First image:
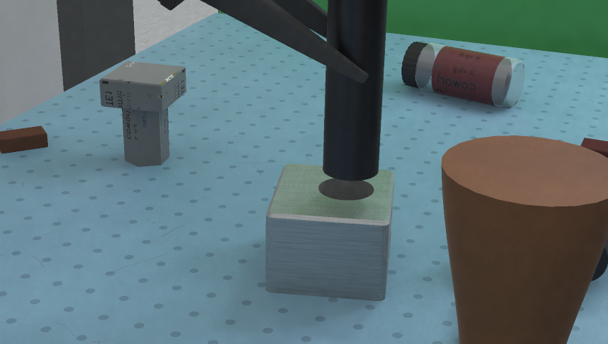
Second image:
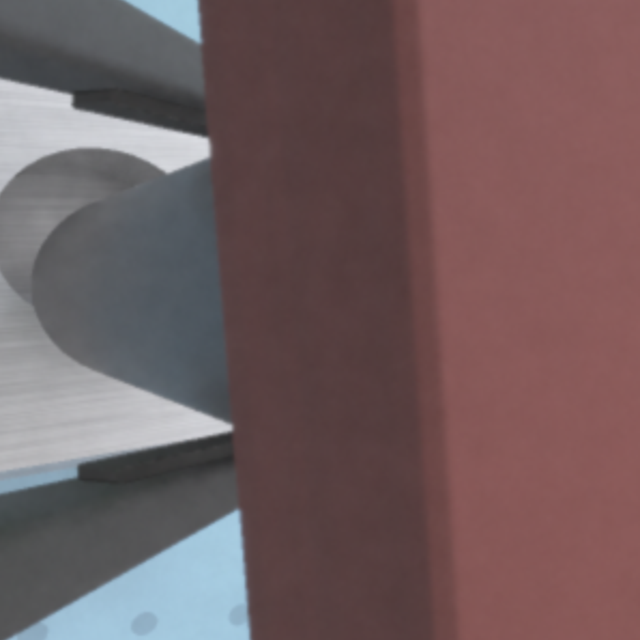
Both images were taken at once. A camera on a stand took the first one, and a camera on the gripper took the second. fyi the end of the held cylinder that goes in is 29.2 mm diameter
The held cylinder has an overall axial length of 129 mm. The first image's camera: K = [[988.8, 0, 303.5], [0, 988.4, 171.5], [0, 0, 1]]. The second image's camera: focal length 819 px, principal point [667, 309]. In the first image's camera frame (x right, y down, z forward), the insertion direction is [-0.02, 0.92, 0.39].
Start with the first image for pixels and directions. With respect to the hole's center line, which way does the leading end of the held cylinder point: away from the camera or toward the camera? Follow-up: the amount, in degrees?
0°
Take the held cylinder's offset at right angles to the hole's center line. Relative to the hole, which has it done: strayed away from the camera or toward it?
toward
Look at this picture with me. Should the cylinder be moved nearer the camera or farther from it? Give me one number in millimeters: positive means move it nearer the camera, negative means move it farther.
-8.6 mm
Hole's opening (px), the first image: [346, 188]
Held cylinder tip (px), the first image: [350, 169]
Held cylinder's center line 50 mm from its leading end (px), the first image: [354, 78]
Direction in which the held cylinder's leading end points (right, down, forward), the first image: [-0.02, 0.92, 0.39]
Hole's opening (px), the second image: [104, 237]
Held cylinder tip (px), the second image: [146, 287]
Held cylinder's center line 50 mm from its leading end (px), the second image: [249, 287]
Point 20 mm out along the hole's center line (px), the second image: [130, 232]
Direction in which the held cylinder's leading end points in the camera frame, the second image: [-0.69, -0.02, 0.72]
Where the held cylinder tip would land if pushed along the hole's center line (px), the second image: [126, 287]
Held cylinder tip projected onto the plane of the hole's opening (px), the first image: [349, 195]
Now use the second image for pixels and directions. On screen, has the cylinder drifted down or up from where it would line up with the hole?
Down
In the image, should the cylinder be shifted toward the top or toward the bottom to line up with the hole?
Toward the top
